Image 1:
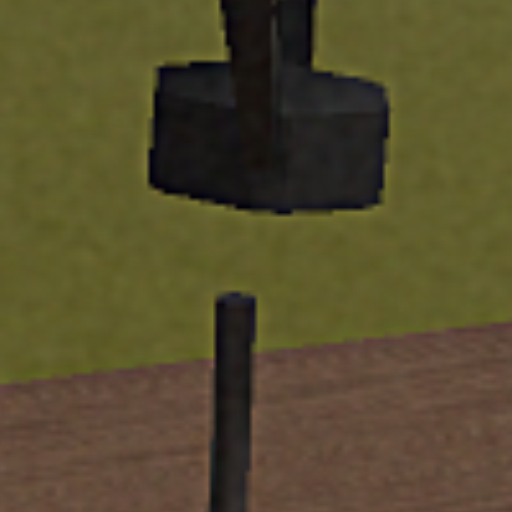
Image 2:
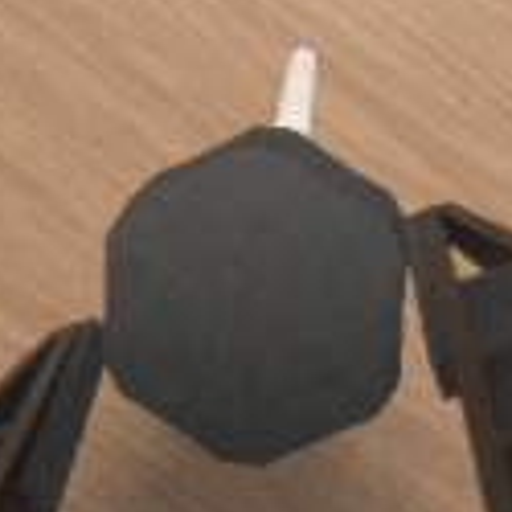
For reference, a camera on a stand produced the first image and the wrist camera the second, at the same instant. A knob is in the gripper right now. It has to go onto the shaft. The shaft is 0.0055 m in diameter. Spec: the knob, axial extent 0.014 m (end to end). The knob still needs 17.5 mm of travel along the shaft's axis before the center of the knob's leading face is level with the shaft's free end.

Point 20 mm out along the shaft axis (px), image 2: (263, 311)
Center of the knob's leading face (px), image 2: (267, 272)
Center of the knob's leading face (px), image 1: (264, 184)
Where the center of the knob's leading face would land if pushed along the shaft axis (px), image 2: (274, 230)
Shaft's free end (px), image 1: (236, 298)
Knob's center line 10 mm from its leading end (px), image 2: (256, 299)
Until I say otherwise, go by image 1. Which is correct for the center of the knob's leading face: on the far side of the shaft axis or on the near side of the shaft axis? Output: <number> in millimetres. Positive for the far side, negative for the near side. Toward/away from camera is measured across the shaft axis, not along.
-1.9
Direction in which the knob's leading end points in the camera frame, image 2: [0.11, -0.15, 0.98]
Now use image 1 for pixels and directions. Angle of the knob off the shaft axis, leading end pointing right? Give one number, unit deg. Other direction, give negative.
-3
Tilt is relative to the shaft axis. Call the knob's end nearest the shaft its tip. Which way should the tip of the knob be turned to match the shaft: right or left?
Right
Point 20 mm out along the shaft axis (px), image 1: (241, 162)
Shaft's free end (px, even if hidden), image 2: (271, 258)
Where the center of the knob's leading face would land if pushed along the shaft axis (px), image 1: (259, 303)
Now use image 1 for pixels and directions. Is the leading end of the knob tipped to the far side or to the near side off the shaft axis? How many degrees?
3° to the near side
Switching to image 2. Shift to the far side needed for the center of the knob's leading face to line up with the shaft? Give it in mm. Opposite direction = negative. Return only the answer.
3.7
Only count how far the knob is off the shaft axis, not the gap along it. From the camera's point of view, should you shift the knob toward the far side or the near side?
The far side
